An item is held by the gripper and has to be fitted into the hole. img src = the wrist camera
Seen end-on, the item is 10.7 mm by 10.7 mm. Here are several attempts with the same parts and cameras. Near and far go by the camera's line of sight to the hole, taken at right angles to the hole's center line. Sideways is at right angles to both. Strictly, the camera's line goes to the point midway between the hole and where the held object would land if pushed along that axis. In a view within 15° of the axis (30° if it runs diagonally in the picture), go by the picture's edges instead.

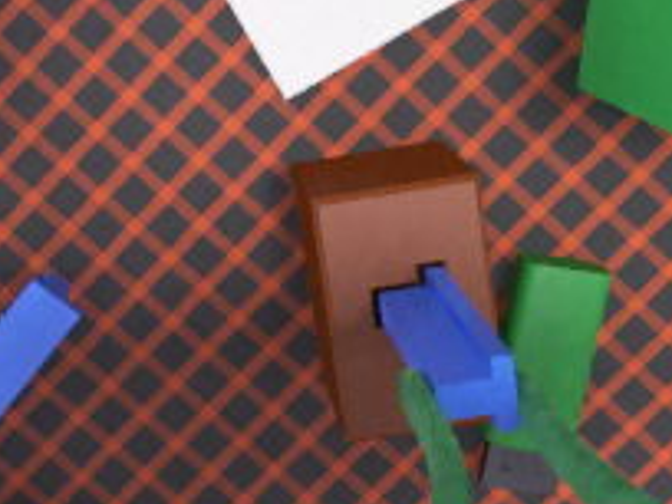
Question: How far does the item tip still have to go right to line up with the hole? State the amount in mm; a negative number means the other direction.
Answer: -0.2
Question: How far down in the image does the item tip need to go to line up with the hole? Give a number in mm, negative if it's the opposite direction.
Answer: +0.3
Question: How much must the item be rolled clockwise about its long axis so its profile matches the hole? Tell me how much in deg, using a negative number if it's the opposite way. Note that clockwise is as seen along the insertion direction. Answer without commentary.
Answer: 0
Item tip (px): (413, 302)
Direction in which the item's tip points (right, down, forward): [0.00, -0.17, 0.98]

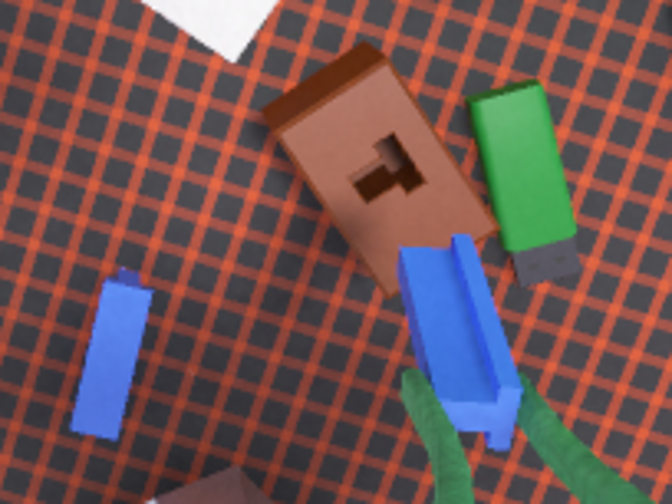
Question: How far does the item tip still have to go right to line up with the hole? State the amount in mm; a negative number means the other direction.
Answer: +2.4
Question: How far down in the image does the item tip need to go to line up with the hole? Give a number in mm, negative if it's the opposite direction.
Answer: -1.6
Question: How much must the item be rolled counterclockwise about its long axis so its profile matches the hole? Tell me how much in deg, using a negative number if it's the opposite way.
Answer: +36
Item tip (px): (432, 260)
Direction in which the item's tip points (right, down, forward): [0.07, -0.45, 0.89]

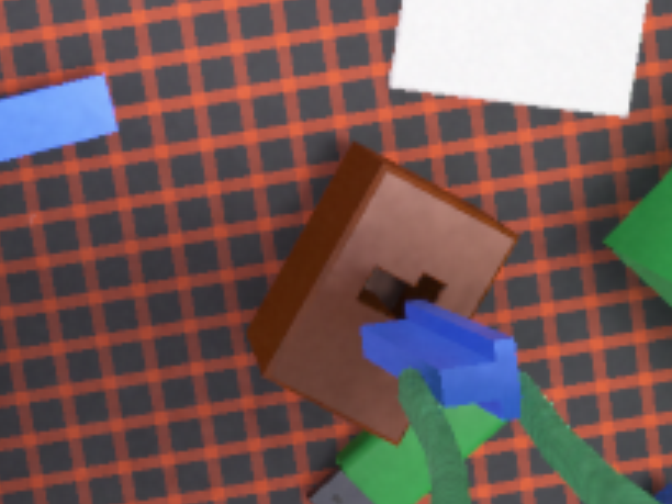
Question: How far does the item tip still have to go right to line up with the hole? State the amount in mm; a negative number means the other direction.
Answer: +3.4
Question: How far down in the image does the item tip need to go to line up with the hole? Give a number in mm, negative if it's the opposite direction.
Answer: -2.7
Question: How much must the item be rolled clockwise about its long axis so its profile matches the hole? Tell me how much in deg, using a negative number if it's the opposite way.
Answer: +35
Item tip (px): (393, 336)
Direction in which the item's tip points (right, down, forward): [-0.10, 0.04, 0.99]

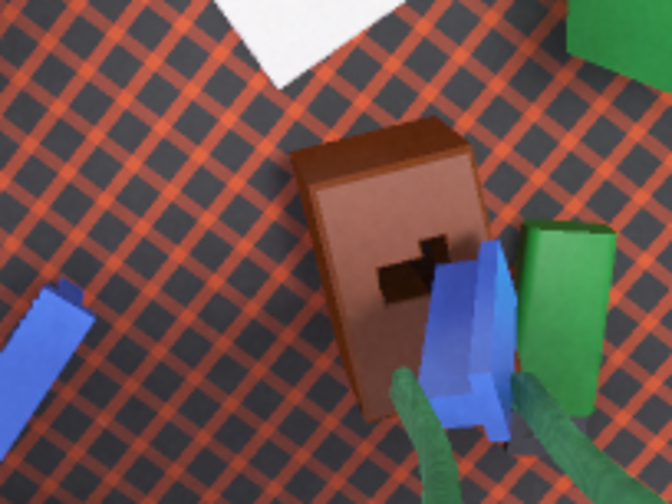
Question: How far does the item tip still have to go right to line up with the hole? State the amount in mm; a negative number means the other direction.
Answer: -7.6
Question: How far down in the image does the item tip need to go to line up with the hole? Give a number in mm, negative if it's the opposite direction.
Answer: +2.7
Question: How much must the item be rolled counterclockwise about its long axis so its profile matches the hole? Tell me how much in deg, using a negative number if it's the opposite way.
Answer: -4
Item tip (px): (473, 274)
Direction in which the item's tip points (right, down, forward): [0.31, -0.37, 0.88]

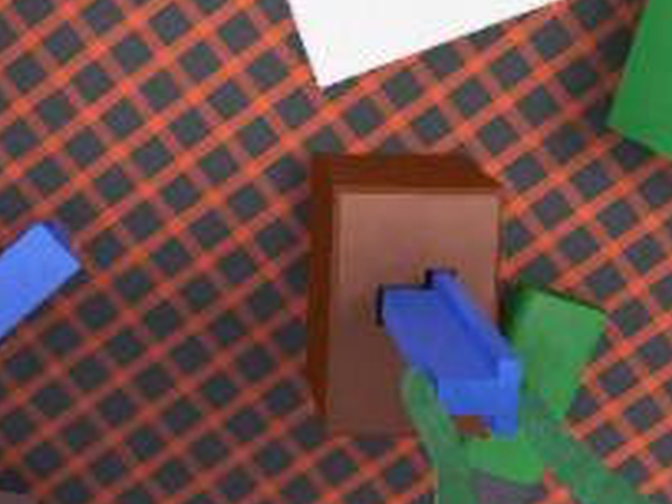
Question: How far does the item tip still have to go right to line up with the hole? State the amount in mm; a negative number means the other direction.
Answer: 0.0
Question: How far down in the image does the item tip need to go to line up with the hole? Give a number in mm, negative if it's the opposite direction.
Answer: +0.5
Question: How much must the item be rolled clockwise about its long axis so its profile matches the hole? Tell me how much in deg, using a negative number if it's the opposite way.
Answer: 0
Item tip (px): (415, 303)
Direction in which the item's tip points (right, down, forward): [0.01, -0.17, 0.99]

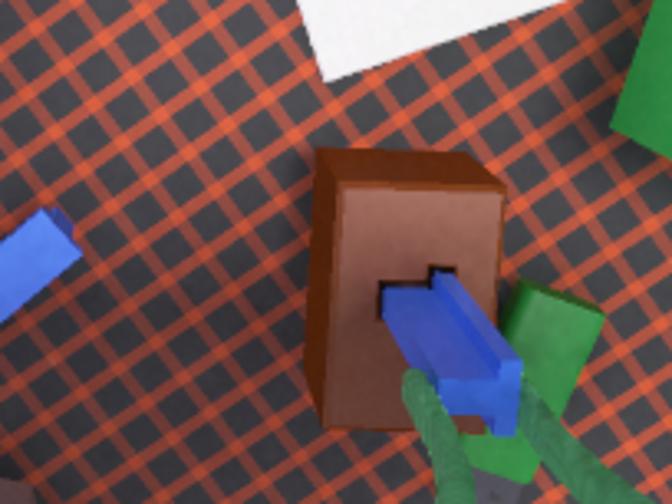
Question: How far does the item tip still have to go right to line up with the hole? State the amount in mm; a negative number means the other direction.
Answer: 0.0
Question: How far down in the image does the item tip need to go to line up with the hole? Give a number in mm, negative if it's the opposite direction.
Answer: 0.0
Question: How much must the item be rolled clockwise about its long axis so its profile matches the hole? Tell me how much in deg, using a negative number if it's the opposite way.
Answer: 0
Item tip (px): (416, 303)
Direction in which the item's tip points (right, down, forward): [0.01, -0.17, 0.99]

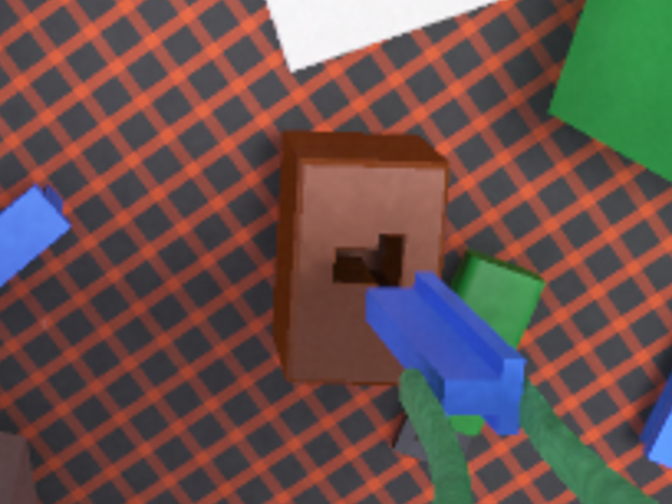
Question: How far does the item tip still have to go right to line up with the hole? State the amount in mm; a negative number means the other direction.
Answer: -1.0
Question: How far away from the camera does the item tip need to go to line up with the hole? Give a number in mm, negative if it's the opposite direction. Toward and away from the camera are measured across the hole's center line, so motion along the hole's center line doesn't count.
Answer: +1.3
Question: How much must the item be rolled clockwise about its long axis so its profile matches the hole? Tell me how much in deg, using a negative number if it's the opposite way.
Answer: 0
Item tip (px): (397, 303)
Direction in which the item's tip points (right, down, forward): [-0.09, -0.17, 0.98]

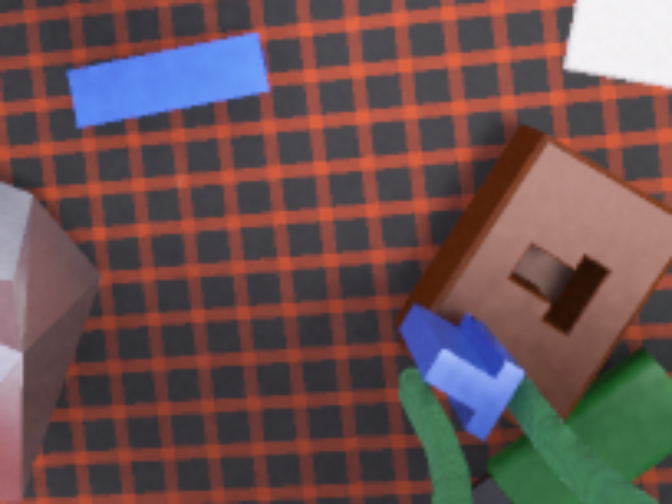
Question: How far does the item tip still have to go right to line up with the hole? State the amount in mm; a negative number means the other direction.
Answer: +18.4
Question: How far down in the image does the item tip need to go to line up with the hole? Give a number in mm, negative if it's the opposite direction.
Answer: -8.8
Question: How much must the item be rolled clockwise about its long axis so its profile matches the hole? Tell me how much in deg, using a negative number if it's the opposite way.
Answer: +2
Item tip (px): (436, 332)
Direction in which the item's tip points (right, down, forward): [0.14, 0.02, 0.99]
